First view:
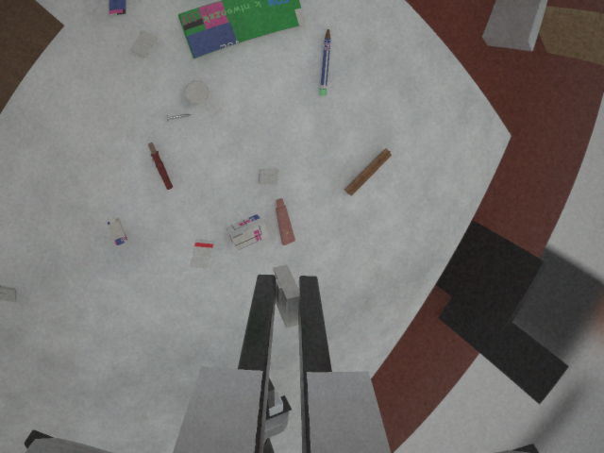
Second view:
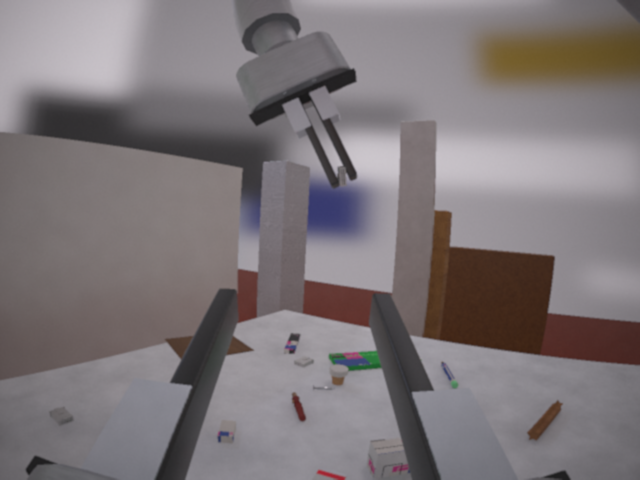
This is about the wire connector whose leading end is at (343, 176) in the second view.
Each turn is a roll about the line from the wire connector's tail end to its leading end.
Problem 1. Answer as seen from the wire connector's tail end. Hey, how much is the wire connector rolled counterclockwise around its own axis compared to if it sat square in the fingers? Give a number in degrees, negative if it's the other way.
20
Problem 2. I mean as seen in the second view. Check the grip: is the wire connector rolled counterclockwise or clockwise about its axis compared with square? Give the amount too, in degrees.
20° clockwise
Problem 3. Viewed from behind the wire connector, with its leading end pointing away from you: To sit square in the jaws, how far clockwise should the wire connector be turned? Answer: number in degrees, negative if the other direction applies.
20
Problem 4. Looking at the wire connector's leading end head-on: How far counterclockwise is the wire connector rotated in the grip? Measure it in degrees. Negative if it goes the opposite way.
-20
